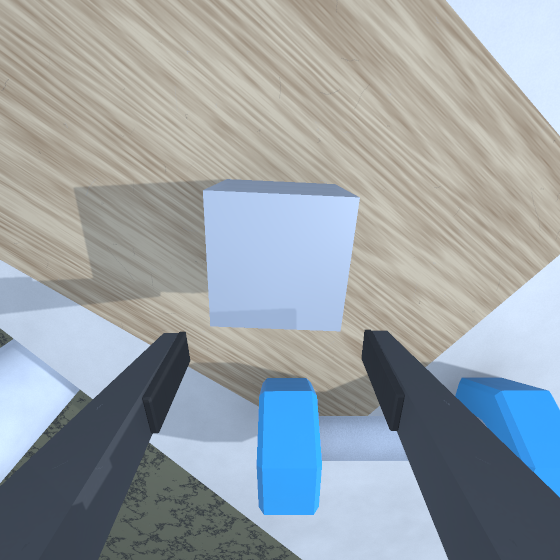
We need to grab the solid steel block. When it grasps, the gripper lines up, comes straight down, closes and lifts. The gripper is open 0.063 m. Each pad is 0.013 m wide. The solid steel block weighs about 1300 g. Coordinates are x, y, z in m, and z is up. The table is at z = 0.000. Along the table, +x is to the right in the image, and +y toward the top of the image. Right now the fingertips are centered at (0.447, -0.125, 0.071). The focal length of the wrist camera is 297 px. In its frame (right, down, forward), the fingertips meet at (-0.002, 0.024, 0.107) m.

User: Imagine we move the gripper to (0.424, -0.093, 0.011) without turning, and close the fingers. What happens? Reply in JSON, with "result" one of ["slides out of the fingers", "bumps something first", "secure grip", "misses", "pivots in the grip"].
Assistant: {"result": "bumps something first"}

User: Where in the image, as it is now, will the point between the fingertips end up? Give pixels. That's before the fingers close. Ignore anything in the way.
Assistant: (231, 220)

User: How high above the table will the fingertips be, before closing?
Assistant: 0.011 m

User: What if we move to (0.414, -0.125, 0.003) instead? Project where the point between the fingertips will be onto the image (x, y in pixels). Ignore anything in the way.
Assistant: (220, 275)

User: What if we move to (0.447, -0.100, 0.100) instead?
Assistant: (272, 328)
